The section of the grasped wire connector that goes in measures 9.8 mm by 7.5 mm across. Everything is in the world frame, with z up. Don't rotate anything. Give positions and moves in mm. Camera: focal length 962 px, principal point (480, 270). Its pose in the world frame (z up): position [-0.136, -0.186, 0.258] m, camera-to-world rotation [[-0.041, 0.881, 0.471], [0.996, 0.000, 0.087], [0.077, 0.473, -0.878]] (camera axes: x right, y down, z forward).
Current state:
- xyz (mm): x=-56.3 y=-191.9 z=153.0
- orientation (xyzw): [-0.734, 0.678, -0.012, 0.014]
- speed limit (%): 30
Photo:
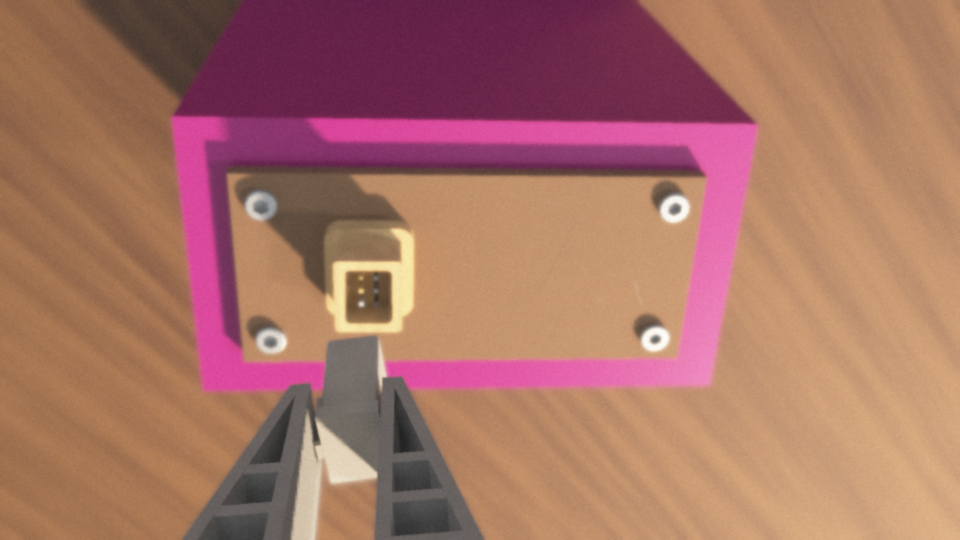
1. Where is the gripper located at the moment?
x=-56.3 y=-191.9 z=153.0

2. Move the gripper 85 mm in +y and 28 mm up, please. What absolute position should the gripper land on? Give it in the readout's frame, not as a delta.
x=-56.3 y=-106.9 z=181.0

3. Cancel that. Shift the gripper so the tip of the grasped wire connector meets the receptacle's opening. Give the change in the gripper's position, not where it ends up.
x=2.6 y=0.9 z=-23.8
